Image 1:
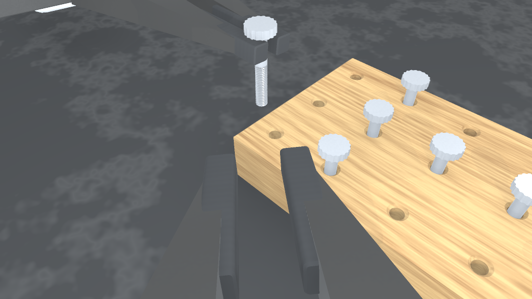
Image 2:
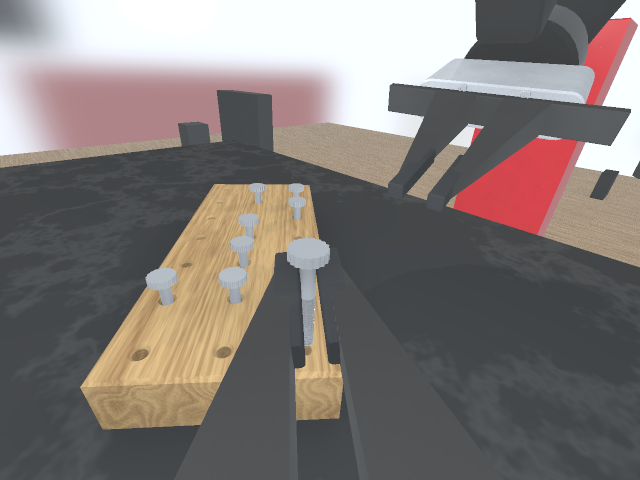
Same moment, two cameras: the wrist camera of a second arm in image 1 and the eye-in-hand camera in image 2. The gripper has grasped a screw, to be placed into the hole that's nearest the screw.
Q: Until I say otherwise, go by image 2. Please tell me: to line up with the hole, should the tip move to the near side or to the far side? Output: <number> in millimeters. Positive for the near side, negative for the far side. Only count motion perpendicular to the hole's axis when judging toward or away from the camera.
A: -8
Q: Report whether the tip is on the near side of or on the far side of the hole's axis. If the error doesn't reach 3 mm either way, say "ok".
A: Near side
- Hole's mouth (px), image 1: [275, 132]
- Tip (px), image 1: [261, 103]
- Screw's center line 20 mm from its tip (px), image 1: [260, 62]
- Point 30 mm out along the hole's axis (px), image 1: [276, 74]
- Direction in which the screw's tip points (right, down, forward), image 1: [0.01, 0.71, 0.71]
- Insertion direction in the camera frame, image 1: [0.01, 0.71, 0.71]
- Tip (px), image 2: [306, 341]
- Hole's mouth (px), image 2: [304, 347]
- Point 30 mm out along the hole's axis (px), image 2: [306, 282]
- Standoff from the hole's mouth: 12 mm
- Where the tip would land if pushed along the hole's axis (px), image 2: [305, 365]
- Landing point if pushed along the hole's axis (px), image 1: [262, 124]
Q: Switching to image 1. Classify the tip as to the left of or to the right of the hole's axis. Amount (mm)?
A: Left, 6 mm
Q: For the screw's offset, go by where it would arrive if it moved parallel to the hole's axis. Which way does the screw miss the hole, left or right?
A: left
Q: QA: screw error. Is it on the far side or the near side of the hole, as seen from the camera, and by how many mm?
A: Far side, 6 mm
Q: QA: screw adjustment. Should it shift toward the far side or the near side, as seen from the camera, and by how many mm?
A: Near side, 6 mm
